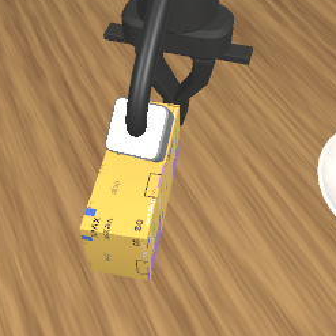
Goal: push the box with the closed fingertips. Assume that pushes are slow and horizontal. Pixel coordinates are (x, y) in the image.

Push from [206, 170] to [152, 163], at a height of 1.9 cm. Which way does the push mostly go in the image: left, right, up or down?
left

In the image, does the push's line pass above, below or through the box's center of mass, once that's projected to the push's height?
Above it

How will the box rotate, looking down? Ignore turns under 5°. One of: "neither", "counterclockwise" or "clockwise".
counterclockwise
